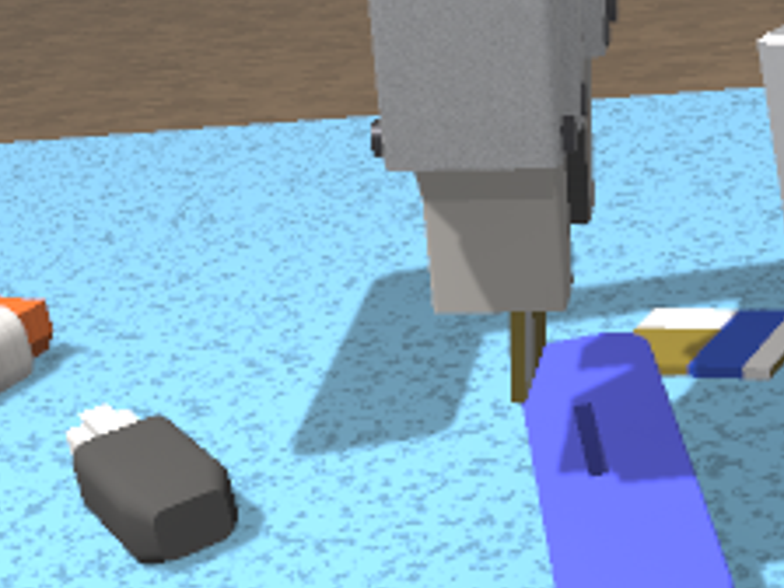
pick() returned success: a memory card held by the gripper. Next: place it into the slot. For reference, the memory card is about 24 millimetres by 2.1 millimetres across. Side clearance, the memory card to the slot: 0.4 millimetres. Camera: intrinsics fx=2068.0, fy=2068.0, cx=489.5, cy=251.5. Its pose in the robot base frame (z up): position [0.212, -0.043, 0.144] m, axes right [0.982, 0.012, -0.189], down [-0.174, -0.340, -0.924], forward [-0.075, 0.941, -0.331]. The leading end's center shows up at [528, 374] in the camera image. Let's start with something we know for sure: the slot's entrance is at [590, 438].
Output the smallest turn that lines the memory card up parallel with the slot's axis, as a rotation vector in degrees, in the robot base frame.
[3, -10, 0]

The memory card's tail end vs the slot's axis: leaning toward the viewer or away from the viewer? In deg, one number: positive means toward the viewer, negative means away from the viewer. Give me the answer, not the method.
-3

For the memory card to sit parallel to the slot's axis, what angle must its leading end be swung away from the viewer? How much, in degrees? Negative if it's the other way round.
3

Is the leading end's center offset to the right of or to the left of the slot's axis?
Left

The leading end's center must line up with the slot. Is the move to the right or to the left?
Right

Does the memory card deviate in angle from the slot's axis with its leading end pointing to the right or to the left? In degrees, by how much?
10° left

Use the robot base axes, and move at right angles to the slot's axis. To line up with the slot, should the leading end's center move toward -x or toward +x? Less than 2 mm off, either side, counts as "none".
+x

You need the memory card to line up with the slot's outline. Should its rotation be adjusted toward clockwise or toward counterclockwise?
It should be adjusted toward counterclockwise.
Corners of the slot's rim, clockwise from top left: [572, 406], [591, 402], [609, 473], [589, 477]
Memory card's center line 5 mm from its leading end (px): [528, 340]
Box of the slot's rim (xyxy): [572, 402, 609, 477]
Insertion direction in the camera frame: [0.19, 0.92, 0.33]
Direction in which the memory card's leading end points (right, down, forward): [0.02, 0.96, 0.28]
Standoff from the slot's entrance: 11.9 mm
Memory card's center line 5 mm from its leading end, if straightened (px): [522, 342]
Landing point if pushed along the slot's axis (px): [544, 448]
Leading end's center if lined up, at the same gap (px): [576, 363]
